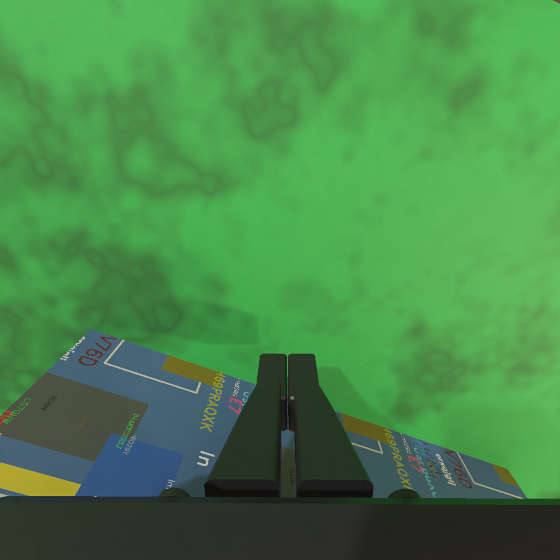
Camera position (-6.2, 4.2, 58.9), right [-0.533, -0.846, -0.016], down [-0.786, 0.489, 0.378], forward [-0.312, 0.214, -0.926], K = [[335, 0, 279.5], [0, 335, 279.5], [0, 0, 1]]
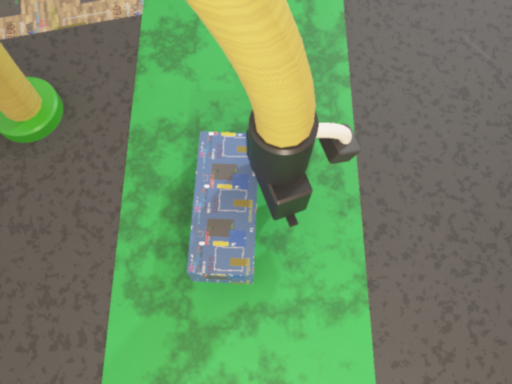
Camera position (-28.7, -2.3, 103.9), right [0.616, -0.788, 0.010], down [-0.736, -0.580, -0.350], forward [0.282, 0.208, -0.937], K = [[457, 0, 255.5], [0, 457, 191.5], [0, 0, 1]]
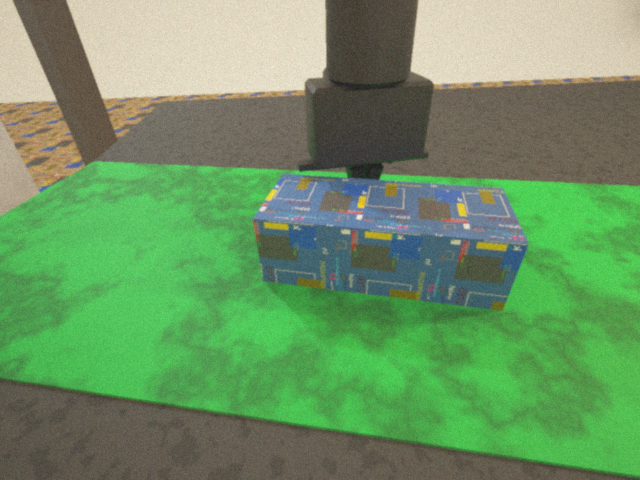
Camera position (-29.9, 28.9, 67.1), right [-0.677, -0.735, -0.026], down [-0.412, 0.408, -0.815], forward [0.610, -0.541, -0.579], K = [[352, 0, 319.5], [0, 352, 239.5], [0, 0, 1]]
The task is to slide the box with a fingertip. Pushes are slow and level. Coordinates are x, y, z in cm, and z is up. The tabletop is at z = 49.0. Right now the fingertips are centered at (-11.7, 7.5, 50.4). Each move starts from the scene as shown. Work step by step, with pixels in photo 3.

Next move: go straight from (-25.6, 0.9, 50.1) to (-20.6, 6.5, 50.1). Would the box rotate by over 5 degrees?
Center of mass: (381, 235)
Path: (550, 247) to (454, 251)
The line of the push goes through the center of mass.
That leaves almost no lever to turn it.
Answer: No.

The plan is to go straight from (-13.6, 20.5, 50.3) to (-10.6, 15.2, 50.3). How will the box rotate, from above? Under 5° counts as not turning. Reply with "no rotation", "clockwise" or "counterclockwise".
Center of mass: (381, 235)
Path: (255, 290) to (287, 240)
Looking along the push, its line passes 7.5 cm left of the center of mass.
Pushing on the left turns it clockwise.
Answer: clockwise

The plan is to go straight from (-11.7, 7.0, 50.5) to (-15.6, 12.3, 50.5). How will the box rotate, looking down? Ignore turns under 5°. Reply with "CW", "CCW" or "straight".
Center of mass: (381, 235)
Path: (365, 208) to (356, 250)
Looking along the push, its line passes 1.8 cm right of the center of mass.
Pushing on the right turns it counterclockwise.
Answer: CCW
